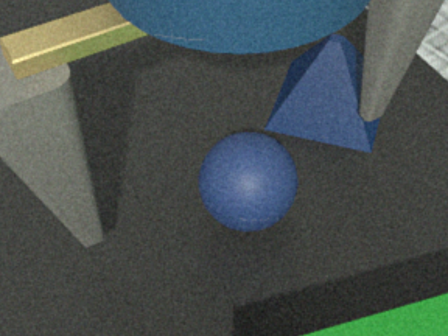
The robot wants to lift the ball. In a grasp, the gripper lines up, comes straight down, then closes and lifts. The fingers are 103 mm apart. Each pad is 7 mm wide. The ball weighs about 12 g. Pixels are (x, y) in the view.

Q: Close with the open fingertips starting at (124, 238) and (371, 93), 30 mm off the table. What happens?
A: It slips out of the fingers as they lift.
